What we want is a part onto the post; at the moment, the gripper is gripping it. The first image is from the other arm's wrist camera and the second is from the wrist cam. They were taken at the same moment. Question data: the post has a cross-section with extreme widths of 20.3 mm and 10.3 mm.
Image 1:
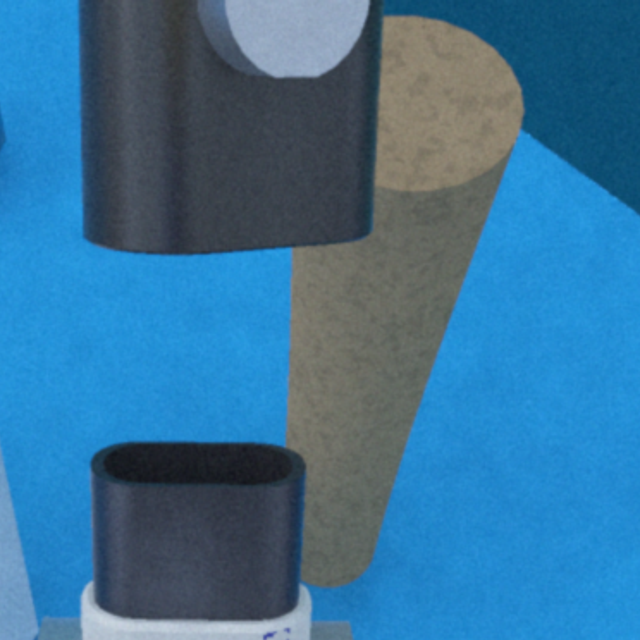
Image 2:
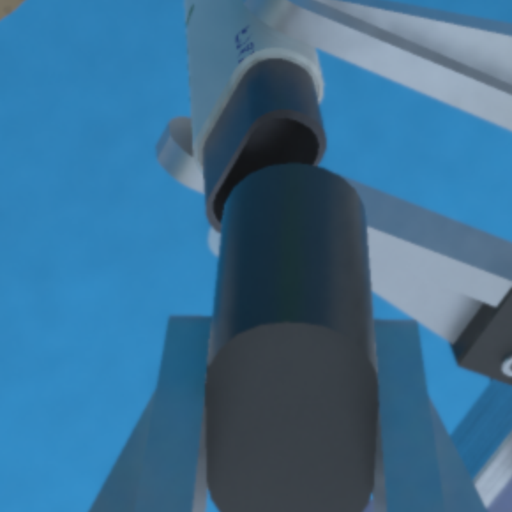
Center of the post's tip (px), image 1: (198, 463)
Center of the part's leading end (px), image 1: (229, 235)
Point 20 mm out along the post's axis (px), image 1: (201, 256)
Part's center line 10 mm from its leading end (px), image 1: (231, 116)
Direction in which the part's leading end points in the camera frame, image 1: [-0.01, 0.94, 0.34]
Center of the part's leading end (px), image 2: (293, 264)
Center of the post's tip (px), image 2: (265, 177)
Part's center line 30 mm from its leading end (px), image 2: (290, 434)
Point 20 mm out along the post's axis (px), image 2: (278, 268)
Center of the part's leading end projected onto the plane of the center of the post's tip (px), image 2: (278, 163)
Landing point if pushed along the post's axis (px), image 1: (224, 466)

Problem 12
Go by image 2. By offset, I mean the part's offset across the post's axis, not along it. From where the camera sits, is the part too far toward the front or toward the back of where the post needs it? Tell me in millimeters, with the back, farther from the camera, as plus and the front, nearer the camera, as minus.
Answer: -2 mm

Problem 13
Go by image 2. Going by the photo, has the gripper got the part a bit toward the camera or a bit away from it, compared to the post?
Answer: A bit toward the camera, 2 mm.

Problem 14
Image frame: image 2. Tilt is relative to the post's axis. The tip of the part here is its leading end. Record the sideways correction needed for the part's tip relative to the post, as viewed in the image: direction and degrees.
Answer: Left, 5°

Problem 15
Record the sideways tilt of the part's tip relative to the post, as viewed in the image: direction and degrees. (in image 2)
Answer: Right, 5°

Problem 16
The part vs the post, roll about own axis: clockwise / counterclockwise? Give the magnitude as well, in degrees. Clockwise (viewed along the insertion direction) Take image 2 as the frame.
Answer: Counterclockwise, 28°

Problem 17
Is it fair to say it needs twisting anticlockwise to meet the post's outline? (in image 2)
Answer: No

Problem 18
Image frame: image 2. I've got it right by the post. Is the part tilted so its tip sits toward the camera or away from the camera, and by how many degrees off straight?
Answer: Tip away from the camera, 3°

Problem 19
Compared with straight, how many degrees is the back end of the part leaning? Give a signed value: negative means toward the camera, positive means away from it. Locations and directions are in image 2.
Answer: -3°
